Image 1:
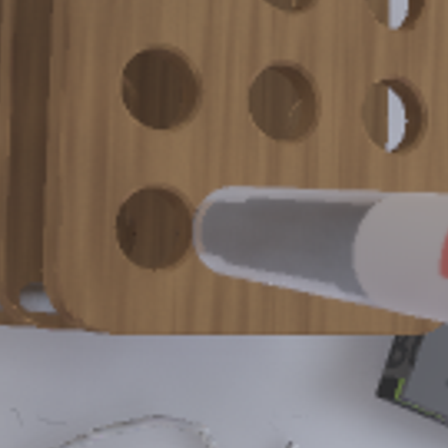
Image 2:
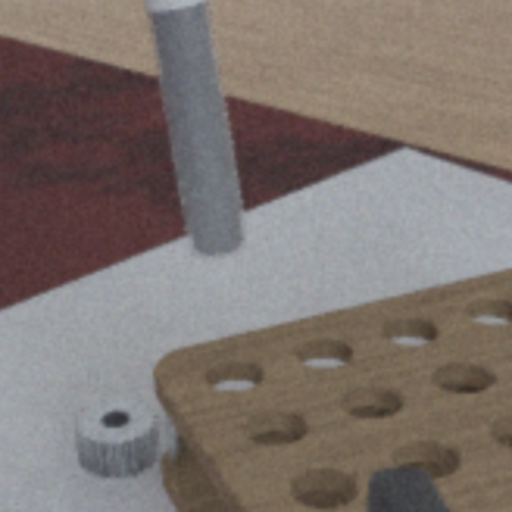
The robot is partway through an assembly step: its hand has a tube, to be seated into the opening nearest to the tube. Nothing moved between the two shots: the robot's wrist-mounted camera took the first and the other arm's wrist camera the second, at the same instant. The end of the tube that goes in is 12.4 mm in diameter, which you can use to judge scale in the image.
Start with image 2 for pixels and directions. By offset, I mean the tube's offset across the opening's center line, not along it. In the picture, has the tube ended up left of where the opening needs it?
Yes
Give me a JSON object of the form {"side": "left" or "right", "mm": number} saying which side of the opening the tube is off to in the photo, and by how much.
{"side": "left", "mm": 2.1}
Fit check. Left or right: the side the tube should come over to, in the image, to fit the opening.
Right
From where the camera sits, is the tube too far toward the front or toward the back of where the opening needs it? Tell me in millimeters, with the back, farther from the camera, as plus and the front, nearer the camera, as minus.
+1.3 mm
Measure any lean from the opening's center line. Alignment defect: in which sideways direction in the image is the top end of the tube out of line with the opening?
Left
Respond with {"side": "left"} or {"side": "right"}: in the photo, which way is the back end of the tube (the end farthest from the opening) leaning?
{"side": "left"}
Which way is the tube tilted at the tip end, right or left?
Right
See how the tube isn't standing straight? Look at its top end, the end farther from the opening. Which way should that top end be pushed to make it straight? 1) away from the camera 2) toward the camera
2
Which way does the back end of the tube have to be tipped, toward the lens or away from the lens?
Toward the lens
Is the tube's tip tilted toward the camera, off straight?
Yes.
